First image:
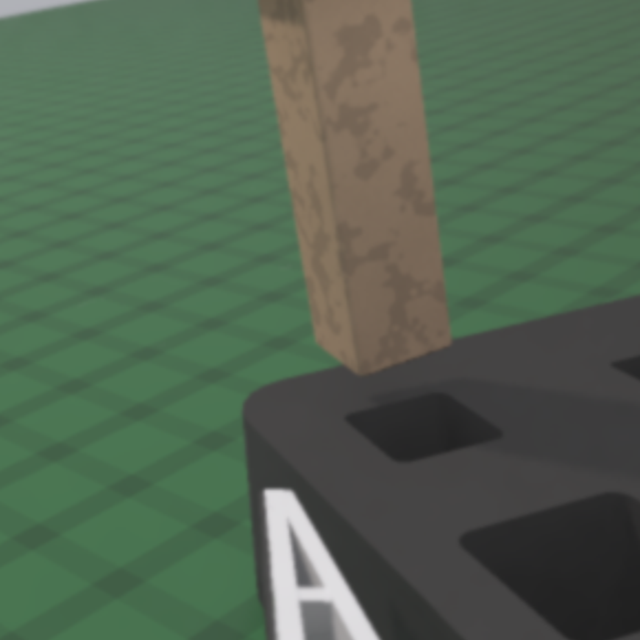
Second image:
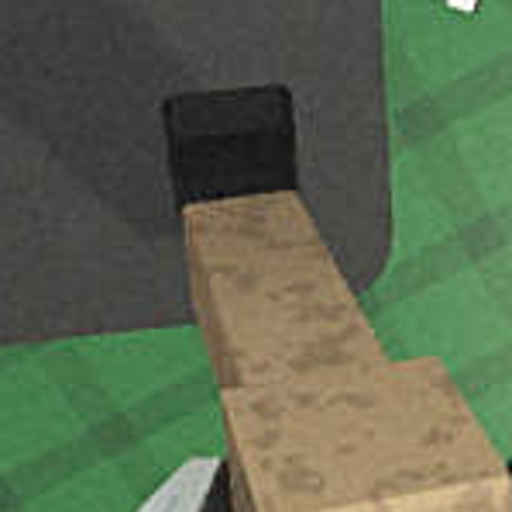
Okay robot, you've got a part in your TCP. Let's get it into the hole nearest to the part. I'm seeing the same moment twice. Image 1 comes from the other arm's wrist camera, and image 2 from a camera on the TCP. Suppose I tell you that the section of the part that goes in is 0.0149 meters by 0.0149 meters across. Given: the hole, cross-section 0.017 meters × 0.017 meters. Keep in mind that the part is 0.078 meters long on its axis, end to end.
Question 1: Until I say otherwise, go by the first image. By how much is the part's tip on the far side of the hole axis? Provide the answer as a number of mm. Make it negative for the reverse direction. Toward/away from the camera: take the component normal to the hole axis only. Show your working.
The first image: tip at (382,345), hole at (421,425)
The second image: tip at (244,249), hole at (232,151)
Let g be the gap along the axis, d the offset away from the first image's camera, and s the offset to the right in the first image
s ≈ -5.2 mm
In the first image it looks 11.7 mm out along the axis: 0.89 g + 0.45 d + 0.01 s = 11.7
In the second image it looks 12.7 mm out along the axis: 0.34 g + 0.81 d - 0.48 s = 12.7
Solving: g = 8.7 mm, d = 9.0 mm
Answer: 9.0
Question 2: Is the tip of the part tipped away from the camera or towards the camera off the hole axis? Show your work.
Tip at (382,345)
30 mm back along its center line: (353,149)
If it were straight, that would be at (375,143)
The difference has a component of 2.8 px towards the camera
At about 1.73 px/mm, that's 2.8 / 1.73 = 1.6 mm
Its rear end leans asin(1.6 / 30) = 3° that way, so its tip points away from the camera
Answer: away
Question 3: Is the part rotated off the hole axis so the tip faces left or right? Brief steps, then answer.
Tip at (382,345)
30 mm back along its center line: (353,149)
If it were straight, that would be at (375,143)
The difference has a component of 21.9 px left
At about 7.48 px/mm, that's 21.9 / 7.48 = 2.9 mm
Its rear end leans asin(2.9 / 30) = 6° that way, so its tip points right
Answer: right
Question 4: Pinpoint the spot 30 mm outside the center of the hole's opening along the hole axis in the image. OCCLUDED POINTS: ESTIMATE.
(417,221)
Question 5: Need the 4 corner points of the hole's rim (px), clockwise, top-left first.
(339,415), (442,390), (509,436), (398,465)
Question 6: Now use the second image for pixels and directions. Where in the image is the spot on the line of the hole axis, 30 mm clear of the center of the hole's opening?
(244,240)
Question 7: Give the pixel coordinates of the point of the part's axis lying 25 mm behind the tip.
(280,333)
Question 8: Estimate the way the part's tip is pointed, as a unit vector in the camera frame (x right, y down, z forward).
[-0.26, -0.39, 0.89]
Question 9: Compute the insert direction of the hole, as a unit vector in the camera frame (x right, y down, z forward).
[-0.15, -0.40, 0.90]
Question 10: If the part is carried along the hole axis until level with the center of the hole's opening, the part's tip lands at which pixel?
(241,224)
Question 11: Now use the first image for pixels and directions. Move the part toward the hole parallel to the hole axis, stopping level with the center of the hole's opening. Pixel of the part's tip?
(384,398)
